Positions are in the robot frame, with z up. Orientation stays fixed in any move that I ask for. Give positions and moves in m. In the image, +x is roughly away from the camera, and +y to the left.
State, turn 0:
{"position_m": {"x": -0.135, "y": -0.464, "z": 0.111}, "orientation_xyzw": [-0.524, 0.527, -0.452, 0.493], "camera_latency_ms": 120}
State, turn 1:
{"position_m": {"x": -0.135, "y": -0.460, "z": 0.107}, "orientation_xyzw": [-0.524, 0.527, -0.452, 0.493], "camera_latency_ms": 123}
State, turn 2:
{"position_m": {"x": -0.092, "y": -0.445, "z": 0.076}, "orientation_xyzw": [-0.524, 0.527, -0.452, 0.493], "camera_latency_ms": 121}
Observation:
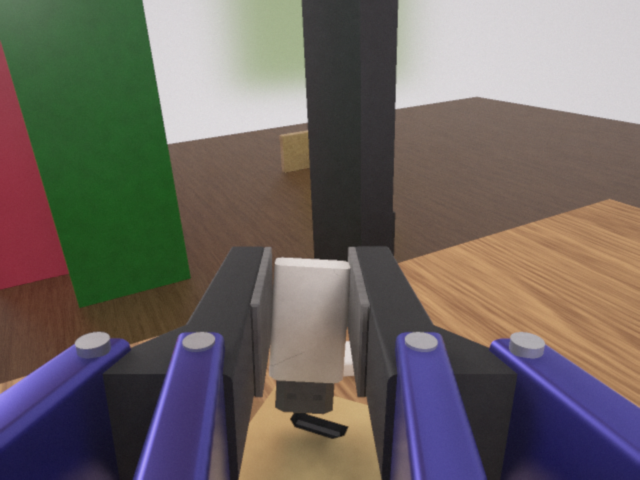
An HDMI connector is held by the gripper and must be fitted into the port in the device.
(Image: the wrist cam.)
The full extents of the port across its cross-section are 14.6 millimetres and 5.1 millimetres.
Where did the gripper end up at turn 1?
{"x": -0.135, "y": -0.460, "z": 0.107}
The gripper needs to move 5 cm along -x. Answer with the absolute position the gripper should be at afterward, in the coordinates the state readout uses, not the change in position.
{"x": -0.142, "y": -0.445, "z": 0.076}
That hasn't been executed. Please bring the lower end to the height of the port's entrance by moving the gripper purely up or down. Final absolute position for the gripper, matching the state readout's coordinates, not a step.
{"x": -0.092, "y": -0.445, "z": 0.071}
